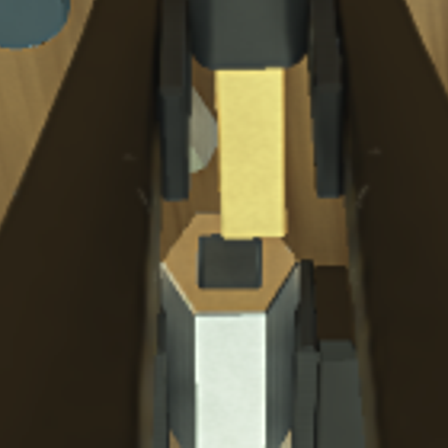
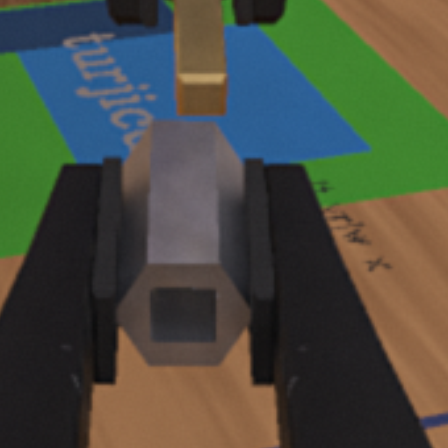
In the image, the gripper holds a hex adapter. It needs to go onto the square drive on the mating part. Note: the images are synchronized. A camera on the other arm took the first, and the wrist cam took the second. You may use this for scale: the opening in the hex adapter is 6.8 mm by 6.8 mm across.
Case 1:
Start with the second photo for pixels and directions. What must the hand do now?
Swing the hex adapter's rear end 5° further from the camera, pivoting on its leading end. Shift the hex adapter 2.6 mm to the right and 1.5 mm nearer to the camera. Then slide it straight on.
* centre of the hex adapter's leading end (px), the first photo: [229, 261]
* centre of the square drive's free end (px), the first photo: [253, 214]
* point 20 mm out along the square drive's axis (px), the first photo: [255, 323]
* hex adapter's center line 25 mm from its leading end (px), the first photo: [230, 408]
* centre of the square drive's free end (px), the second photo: [201, 98]
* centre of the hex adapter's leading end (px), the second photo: [183, 165]
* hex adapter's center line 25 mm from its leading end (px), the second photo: [183, 301]
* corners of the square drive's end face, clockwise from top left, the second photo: [180, 81], [223, 81], [223, 116], [180, 116]
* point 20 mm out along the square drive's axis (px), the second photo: [207, 205]
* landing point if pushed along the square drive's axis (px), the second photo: [181, 109]
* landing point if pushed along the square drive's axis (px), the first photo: [227, 200]
